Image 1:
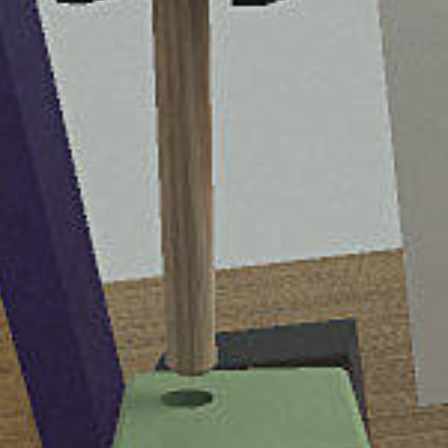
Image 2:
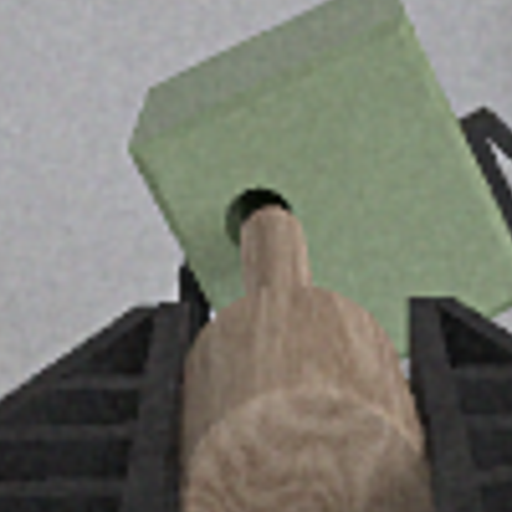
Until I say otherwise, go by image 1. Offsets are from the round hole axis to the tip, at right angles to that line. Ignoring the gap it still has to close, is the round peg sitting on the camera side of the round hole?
Yes

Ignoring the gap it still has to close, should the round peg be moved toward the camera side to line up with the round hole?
No

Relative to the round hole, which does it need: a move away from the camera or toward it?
away

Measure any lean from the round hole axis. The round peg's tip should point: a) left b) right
b

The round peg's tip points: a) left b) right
a

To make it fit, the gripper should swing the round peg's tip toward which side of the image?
Right

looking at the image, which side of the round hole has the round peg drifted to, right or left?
right
